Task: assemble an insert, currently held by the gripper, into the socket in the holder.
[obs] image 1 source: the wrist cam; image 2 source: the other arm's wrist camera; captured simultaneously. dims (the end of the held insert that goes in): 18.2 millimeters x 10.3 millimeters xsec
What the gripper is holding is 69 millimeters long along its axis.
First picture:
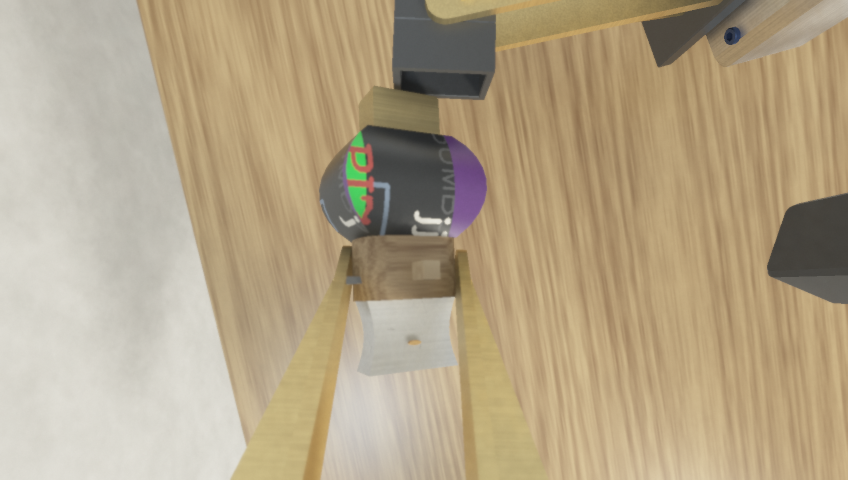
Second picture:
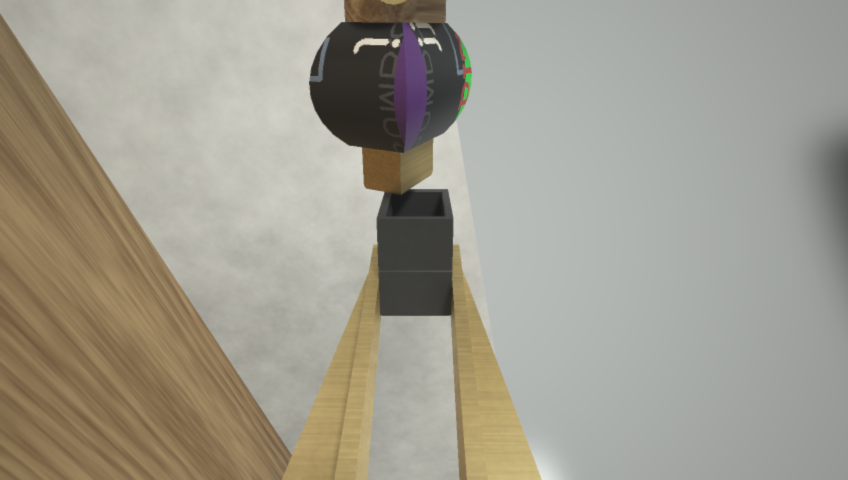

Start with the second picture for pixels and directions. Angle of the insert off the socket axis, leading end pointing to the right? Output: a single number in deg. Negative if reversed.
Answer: -0.3

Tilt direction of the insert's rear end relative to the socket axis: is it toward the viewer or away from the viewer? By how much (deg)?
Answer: toward, 4.3 degrees

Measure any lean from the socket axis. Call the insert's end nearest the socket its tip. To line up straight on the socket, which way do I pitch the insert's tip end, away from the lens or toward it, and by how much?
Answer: Toward the lens, 4.3°

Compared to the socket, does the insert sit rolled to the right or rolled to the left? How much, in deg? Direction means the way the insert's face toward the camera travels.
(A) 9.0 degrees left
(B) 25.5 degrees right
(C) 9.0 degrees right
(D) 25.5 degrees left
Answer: D

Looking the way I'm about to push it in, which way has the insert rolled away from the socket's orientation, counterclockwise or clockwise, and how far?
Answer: Clockwise, 25.5°.

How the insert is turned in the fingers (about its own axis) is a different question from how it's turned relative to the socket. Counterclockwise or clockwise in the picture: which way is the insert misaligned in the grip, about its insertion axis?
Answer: clockwise

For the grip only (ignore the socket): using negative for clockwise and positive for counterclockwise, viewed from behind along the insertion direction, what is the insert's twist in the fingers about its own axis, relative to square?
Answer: -25.5°

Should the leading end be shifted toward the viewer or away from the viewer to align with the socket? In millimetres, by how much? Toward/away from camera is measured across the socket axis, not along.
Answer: toward, 11.1 mm

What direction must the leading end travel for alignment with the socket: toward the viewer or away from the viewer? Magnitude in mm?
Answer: toward, 11.1 mm

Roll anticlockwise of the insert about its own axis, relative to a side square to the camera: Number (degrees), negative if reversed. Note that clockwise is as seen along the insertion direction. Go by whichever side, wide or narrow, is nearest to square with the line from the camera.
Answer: -28.5
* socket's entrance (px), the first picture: [441, 84]
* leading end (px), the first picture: [398, 98]
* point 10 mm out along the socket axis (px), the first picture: [440, 123]
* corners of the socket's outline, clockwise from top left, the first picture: [399, 71], [486, 75], [478, 97], [401, 93]
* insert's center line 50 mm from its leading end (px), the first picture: [405, 291]
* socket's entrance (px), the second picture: [415, 202]
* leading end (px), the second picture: [399, 181]
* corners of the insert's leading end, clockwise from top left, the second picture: [365, 188], [399, 170], [431, 175], [400, 194]
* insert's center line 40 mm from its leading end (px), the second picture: [397, 8]
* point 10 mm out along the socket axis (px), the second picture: [415, 160]
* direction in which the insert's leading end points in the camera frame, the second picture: [-0.01, 0.90, 0.43]
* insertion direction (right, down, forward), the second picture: [0.00, 0.93, 0.36]
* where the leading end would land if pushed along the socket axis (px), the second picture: [400, 190]
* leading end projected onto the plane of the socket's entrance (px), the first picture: [398, 90]

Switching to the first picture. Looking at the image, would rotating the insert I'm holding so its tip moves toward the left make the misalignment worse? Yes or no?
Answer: Yes

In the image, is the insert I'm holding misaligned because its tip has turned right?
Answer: No
